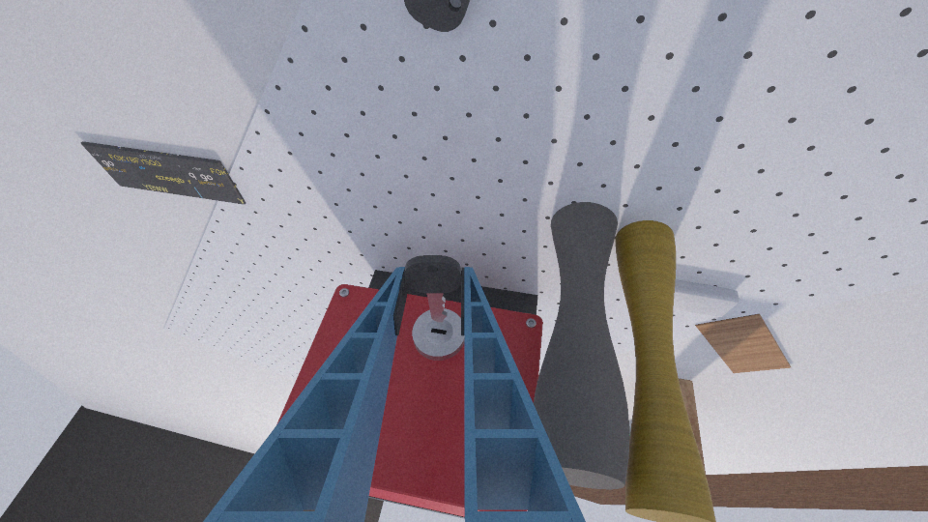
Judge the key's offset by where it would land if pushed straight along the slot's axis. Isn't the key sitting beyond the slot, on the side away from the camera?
No

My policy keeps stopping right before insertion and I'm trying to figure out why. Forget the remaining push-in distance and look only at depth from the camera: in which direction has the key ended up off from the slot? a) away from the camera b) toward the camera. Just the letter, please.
b

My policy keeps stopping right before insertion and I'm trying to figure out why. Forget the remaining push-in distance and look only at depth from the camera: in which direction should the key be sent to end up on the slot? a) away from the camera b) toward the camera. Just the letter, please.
a

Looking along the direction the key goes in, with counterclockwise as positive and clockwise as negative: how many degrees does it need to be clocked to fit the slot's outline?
-11°

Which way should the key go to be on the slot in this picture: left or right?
left

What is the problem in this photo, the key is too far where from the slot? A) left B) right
B

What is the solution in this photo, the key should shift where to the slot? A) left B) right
A
